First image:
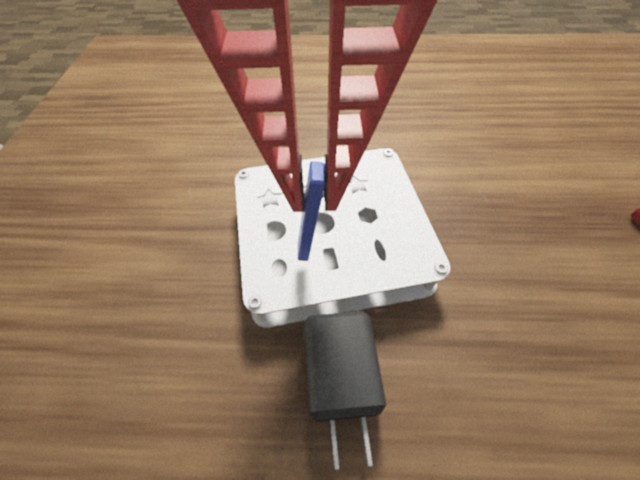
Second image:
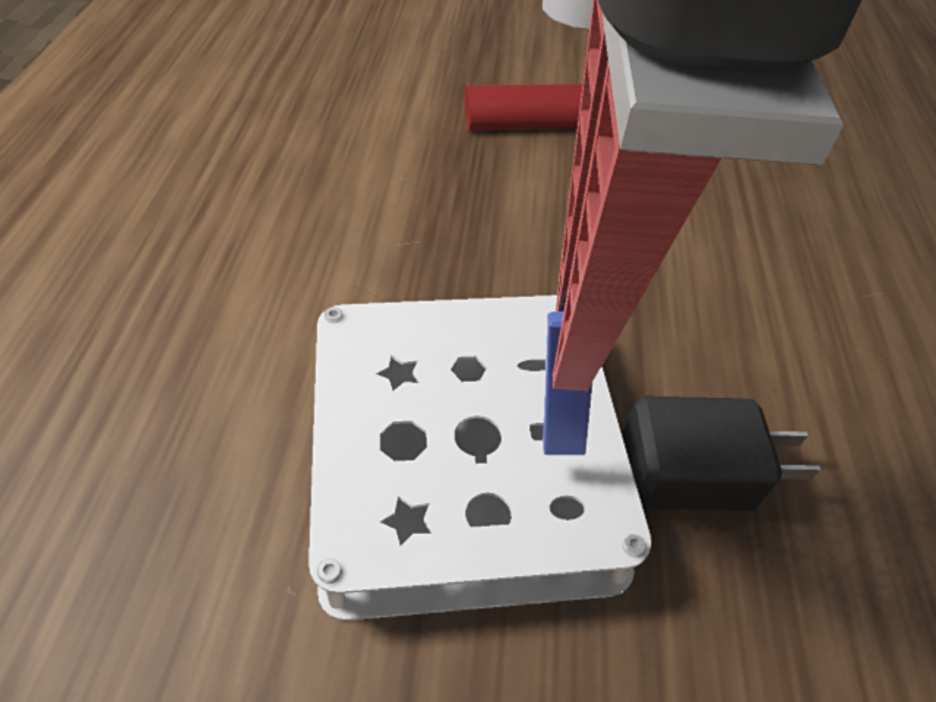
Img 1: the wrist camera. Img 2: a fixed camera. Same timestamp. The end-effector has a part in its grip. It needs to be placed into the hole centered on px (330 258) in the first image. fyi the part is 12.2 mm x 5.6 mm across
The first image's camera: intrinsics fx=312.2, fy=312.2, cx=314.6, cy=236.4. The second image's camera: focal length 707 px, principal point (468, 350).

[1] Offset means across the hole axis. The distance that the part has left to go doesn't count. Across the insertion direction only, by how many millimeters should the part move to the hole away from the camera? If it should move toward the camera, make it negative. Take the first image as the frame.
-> +2.1 mm
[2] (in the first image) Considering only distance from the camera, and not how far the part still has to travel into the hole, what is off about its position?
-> It is too close to the camera
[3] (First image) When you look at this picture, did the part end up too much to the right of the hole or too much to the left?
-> left
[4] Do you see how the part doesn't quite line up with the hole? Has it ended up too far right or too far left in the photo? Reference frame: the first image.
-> It's ended up too far left.
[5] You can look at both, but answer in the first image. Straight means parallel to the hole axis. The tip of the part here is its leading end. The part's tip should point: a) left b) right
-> b
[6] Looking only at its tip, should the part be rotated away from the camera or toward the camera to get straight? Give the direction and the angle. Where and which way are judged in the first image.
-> Away from the camera, 6°
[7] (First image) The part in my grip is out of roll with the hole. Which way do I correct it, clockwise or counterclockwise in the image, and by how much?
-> Counterclockwise, by 9°.
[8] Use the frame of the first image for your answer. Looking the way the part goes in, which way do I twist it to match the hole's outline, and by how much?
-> Counterclockwise, 9°
